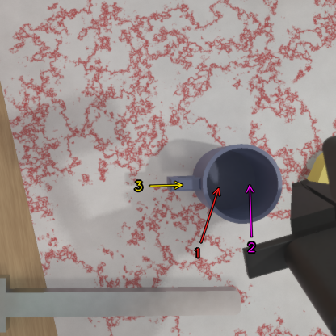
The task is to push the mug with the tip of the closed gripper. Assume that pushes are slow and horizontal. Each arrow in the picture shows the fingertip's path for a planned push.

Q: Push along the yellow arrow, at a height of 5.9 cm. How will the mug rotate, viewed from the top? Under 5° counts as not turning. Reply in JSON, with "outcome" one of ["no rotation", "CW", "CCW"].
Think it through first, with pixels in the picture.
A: The push goes from (150, 185) to (181, 185).
In the picture, it goes mostly right.
The center of mass is at (225, 181). Projected to the push's height, it's at (230, 182).
The push's line passes through the center of mass.
Pushing right, through the center of mass, slides it with almost no turn.
Answer: {"outcome": "no rotation"}
